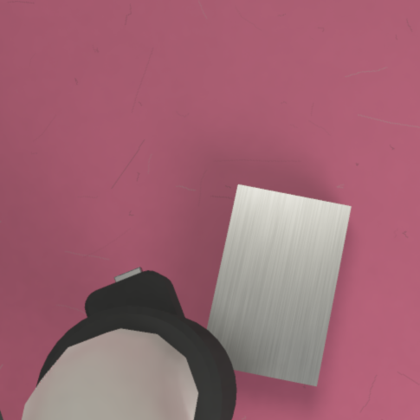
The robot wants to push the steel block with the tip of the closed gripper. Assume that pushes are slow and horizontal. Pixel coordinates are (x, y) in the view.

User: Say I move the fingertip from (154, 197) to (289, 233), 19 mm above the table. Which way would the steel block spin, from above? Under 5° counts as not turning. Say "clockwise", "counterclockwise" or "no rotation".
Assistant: clockwise
